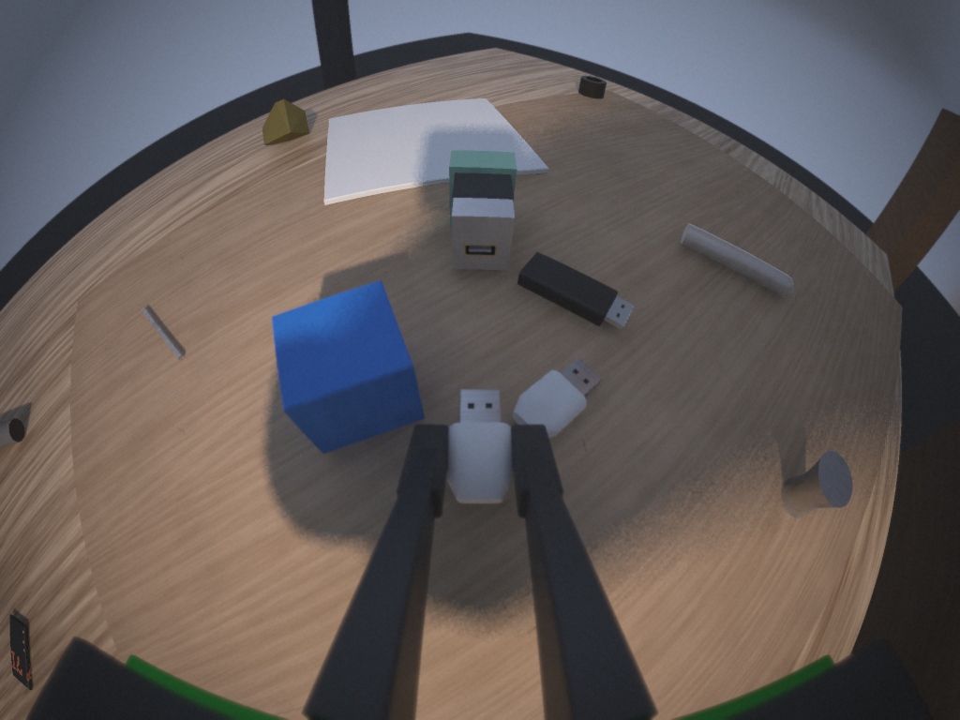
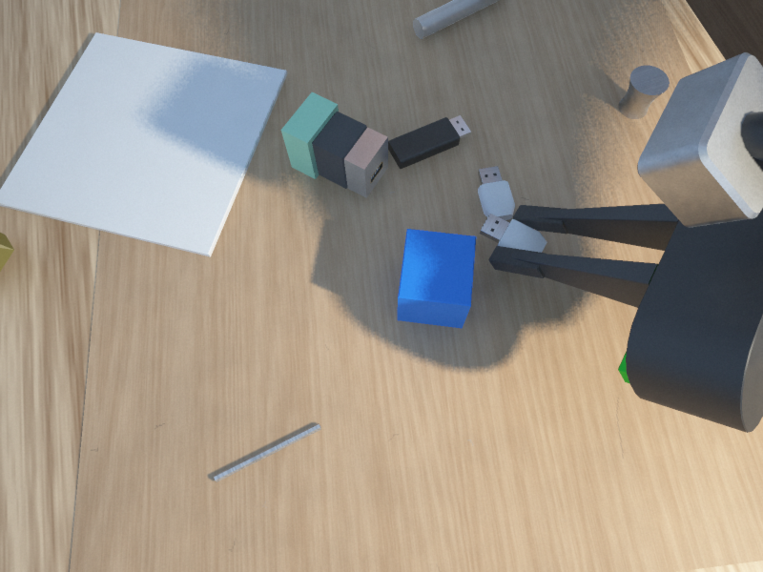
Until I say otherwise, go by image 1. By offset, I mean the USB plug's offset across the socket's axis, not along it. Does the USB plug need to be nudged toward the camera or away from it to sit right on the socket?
Away from it
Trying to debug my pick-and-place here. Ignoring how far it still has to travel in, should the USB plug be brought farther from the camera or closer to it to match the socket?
Farther
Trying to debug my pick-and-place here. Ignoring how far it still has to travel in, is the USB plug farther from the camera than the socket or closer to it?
Closer
